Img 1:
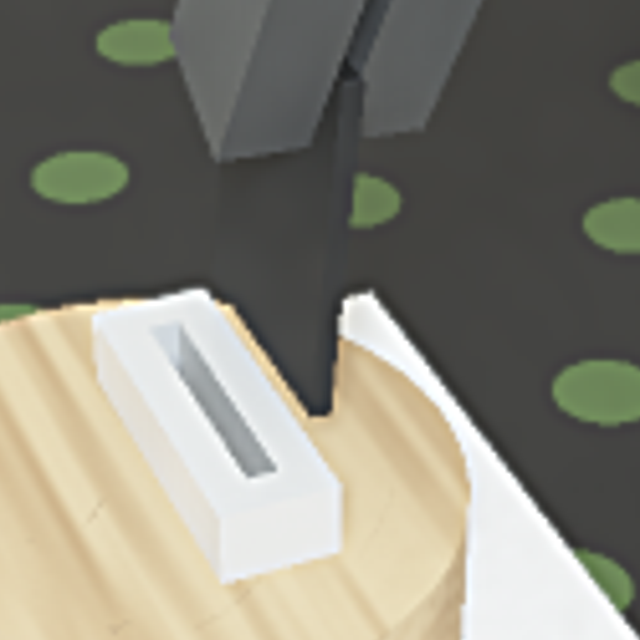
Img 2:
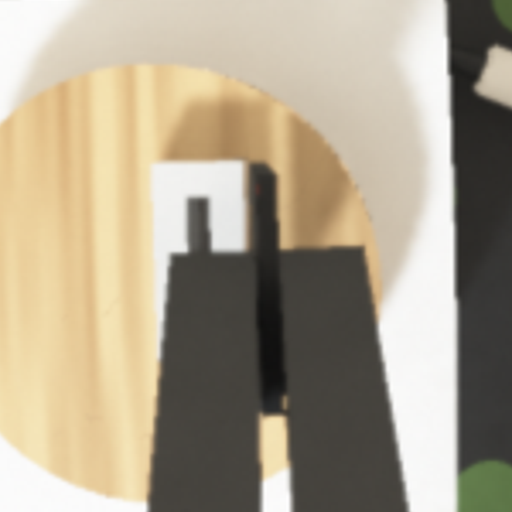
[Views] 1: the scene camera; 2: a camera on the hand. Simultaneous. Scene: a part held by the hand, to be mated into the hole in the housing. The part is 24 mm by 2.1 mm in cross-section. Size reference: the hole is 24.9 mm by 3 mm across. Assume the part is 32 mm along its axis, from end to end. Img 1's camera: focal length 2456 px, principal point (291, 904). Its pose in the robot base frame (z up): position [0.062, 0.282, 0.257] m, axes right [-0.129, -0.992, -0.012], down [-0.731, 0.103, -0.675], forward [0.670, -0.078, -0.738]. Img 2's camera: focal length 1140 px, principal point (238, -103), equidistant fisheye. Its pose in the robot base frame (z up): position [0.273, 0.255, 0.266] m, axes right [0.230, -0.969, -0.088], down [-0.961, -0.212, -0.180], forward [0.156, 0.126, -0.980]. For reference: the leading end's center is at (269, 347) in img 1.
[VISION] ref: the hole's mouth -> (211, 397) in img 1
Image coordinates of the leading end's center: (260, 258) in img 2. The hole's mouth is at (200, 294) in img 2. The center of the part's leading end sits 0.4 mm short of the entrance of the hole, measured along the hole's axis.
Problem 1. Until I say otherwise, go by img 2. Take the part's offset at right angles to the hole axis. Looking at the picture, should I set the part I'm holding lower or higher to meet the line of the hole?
lower
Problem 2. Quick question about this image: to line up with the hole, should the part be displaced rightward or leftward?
It should be displaced leftward.
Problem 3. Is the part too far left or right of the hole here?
right
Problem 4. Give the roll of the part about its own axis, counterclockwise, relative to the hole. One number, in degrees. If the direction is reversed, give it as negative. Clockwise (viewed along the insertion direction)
0
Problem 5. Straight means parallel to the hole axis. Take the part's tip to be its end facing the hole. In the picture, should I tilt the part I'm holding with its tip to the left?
No
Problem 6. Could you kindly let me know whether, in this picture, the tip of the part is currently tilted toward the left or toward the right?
The tip is tilted toward the left.
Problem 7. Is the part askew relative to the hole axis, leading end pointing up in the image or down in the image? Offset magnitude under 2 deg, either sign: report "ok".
ok
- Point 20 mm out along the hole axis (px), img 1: (202, 202)
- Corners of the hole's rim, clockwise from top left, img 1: (148, 328), (178, 320), (278, 470), (246, 479)
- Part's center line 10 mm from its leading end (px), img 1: (277, 251)
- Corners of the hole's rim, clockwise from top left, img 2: (185, 196), (209, 196), (215, 390), (191, 390)
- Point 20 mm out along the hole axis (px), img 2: (177, 324)
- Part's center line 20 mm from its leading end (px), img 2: (265, 280)
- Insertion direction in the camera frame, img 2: [0.09, 0.18, 0.98]
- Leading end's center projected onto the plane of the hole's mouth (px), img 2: (260, 258)
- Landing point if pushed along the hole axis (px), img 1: (269, 351)
